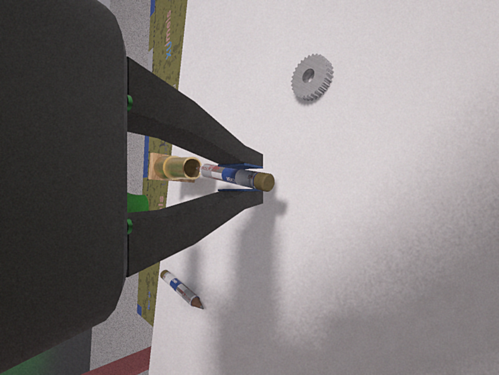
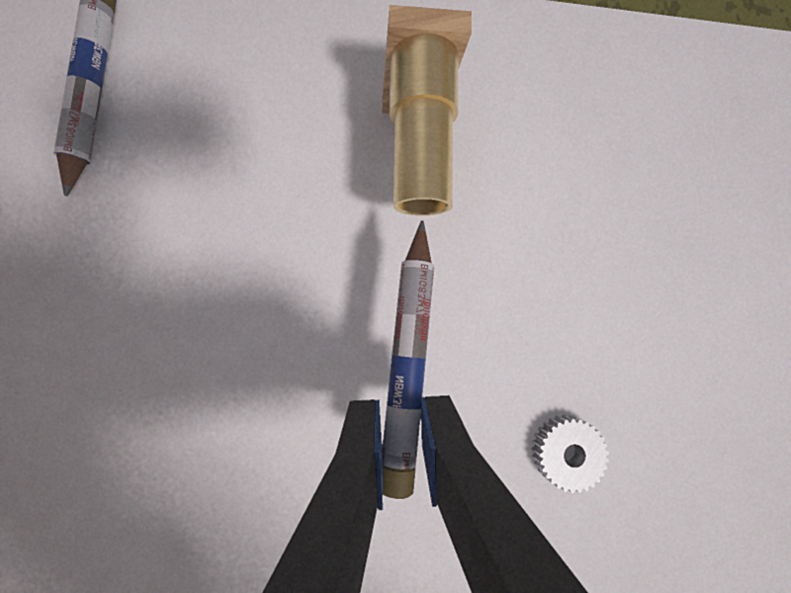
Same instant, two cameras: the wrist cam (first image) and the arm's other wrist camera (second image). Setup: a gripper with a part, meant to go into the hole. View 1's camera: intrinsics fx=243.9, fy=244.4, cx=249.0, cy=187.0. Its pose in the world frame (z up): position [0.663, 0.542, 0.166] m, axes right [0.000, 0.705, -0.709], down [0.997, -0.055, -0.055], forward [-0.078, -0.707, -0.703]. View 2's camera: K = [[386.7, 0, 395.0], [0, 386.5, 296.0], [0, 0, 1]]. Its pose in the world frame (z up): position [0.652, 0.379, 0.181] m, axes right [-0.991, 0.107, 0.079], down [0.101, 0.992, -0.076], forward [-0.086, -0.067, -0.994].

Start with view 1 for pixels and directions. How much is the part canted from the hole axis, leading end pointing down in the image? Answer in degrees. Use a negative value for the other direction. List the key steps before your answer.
Leading end at [196, 168]
50 mm back along its center line: [227, 174]
If it were straight, that would be at [230, 169]
The difference has a component of 5.5 px down in the image
At about 1.24 px/mm, that's 5.5 / 1.24 = 4.4 mm
Its back end leans asin(4.4 / 50) = 5° that way, so its leading end points up in the image
Answer: -5
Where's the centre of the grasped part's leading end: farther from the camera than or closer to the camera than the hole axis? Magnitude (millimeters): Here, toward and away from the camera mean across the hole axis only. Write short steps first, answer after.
View 1: leading end at [196, 168], hole at [192, 168]
View 2: leading end at [422, 221], hole at [422, 207]
Let g be the gap along the axis, d the offset away from view 1's camera, and s the offset downward in view 1
s ≈ 0.1 mm
In view 1 it looks 3.7 mm out along the axis: 0.52 g + 0.85 d = 3.7
In view 2 it looks 5.0 mm out along the axis: 0.95 g + 0.3 d - 0.02 s = 5.0
Solving: g = 4.8 mm, d = 1.4 mm
Answer: 1.4 mm farther
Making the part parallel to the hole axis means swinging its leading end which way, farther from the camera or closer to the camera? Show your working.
Leading end at [196, 168]
50 mm back along its center line: [227, 174]
If it were straight, that would be at [230, 169]
The difference has a component of 2.8 px closer to the camera
At about 0.96 px/mm, that's 2.8 / 0.96 = 2.9 mm
Its back end leans asin(2.9 / 50) = 3° that way, so its leading end points farther from the camera
Answer: closer
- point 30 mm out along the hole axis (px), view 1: [210, 168]
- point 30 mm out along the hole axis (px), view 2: [422, 287]
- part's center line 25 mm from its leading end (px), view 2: [415, 286]
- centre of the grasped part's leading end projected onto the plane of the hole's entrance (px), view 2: [422, 208]
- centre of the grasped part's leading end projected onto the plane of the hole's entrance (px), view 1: [194, 168]
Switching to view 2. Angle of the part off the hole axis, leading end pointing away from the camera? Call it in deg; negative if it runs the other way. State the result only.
4
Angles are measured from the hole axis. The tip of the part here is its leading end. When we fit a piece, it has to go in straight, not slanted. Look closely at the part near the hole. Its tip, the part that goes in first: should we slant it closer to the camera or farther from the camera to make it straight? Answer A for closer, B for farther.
A
